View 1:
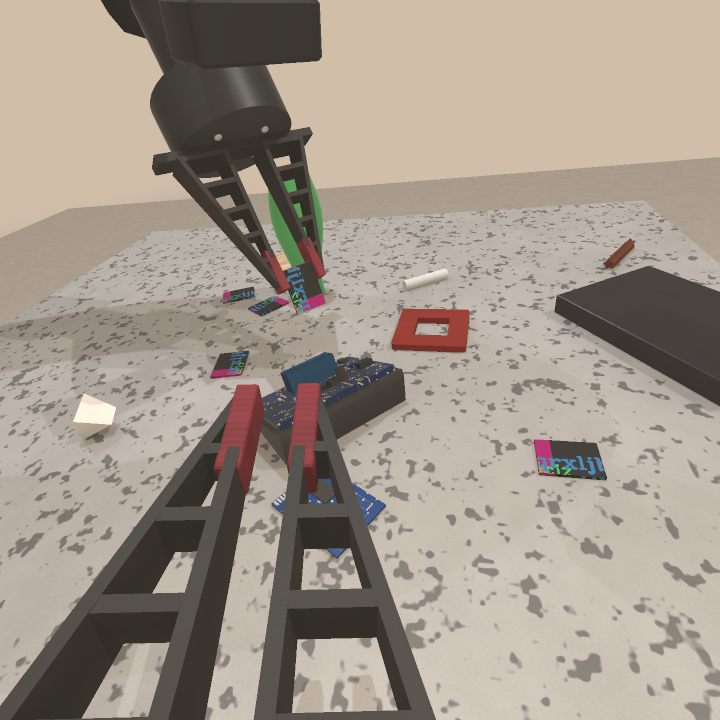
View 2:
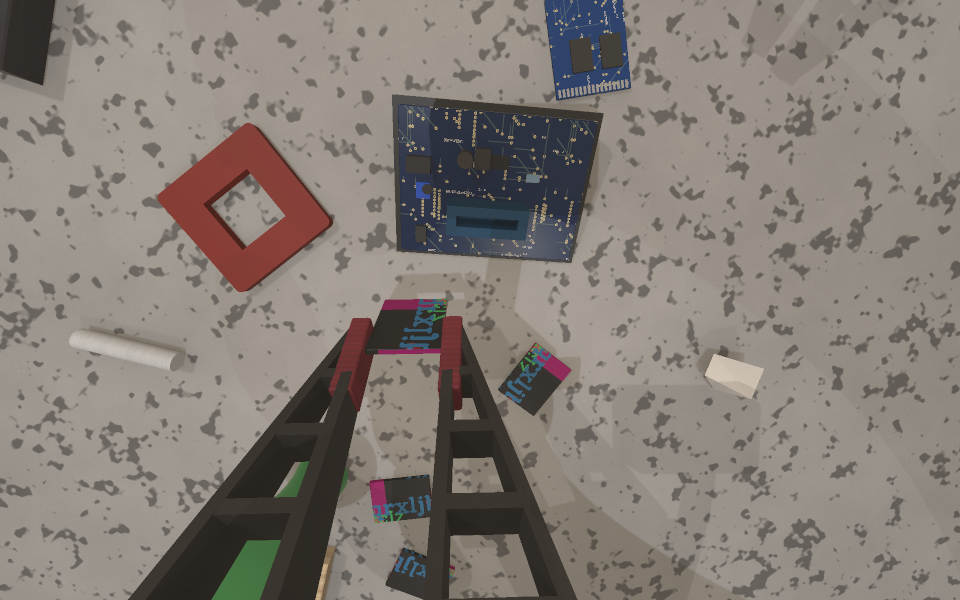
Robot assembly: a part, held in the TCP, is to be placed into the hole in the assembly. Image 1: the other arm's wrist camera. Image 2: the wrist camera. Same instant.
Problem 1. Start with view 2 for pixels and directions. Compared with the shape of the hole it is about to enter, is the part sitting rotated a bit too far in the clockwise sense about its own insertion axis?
No
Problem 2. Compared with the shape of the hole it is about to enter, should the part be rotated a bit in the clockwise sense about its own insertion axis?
Yes
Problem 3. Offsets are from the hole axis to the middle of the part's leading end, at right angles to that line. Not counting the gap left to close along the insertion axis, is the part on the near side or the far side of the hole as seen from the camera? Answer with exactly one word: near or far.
far
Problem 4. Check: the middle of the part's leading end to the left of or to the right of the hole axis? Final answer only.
Left
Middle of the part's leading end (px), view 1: (311, 309)
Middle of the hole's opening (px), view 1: (306, 363)
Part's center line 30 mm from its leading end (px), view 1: (297, 268)
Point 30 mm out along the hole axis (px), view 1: (290, 321)
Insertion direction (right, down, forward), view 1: [0.31, 0.91, 0.28]
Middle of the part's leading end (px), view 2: (416, 301)
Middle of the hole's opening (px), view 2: (487, 223)
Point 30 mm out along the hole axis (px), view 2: (490, 249)
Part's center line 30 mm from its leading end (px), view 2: (404, 347)
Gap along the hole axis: 29 mm
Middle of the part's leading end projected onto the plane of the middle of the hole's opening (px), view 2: (424, 270)
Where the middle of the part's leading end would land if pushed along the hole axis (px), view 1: (325, 345)
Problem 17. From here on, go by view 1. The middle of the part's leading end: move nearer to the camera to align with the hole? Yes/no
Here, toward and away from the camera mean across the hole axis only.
Yes
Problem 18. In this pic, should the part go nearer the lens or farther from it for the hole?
Nearer
